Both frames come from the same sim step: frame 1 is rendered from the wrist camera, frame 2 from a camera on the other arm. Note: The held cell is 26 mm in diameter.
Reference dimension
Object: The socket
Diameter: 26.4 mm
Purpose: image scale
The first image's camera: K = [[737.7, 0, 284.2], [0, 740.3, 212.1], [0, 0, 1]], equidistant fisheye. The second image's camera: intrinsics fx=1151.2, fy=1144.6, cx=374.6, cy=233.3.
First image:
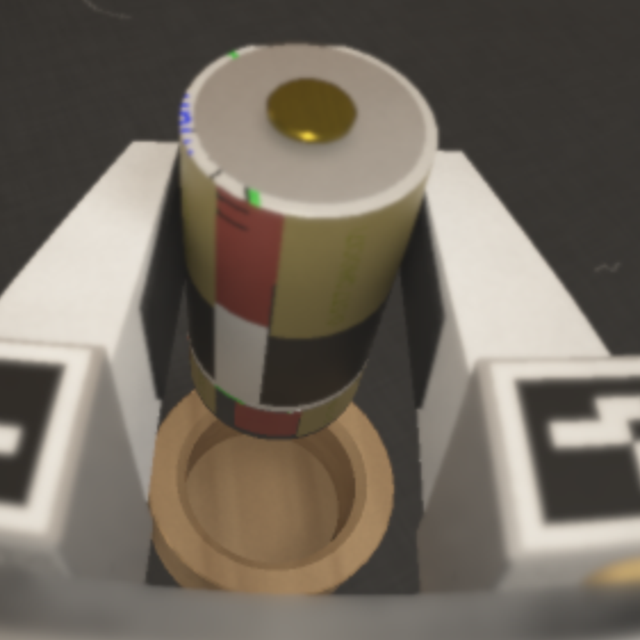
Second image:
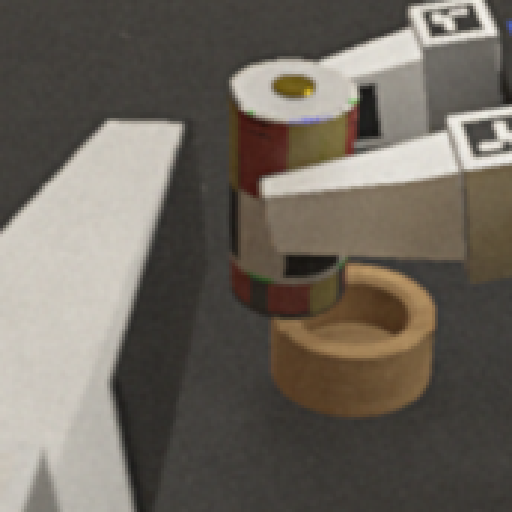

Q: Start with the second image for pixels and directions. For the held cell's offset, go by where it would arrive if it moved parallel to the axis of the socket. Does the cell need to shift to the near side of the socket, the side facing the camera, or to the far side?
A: far

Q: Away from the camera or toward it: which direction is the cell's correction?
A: Away from the camera.

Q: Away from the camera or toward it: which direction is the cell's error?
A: Toward the camera.

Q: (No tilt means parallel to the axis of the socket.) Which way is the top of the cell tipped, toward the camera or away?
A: toward

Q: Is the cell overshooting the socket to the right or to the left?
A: left
